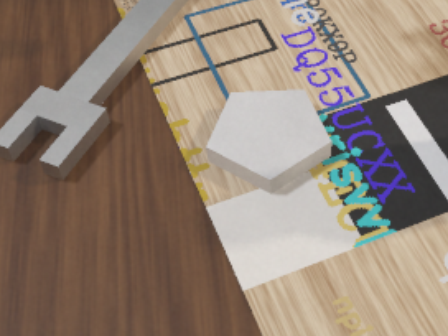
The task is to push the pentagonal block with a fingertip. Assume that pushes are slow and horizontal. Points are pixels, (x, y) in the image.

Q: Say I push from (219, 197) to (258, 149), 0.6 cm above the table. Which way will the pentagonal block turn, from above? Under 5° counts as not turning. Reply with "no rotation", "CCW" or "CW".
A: no rotation
